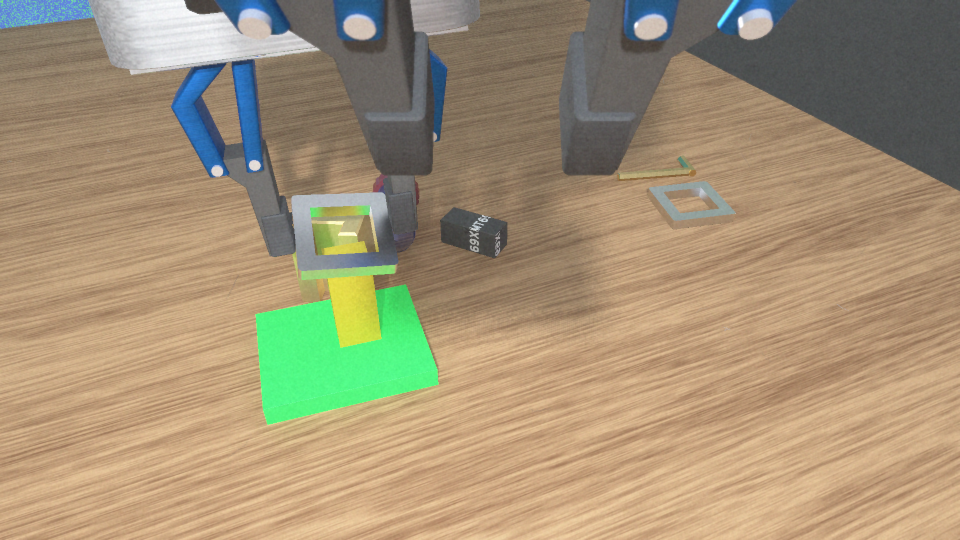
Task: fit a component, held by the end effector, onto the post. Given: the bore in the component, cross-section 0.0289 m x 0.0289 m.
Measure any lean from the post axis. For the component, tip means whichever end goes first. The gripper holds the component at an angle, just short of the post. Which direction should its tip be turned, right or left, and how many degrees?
Right, 8 degrees
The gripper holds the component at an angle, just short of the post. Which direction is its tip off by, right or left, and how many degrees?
Left, 8 degrees
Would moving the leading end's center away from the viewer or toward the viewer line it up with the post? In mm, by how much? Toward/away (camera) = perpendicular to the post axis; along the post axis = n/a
away, 2.5 mm
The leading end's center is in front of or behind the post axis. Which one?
in front
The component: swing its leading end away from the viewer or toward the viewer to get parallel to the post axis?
toward
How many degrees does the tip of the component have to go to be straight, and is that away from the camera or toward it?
18°, toward the camera
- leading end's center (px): (343, 238)
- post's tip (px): (346, 256)
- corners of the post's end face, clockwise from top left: (321, 248), (364, 240), (371, 265), (326, 273)
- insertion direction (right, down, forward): [0.01, 0.80, 0.61]
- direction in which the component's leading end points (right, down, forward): [-0.20, 0.59, 0.78]
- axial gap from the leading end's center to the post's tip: 12.4 mm
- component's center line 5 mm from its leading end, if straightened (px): (342, 230)
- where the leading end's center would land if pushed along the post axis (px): (346, 259)
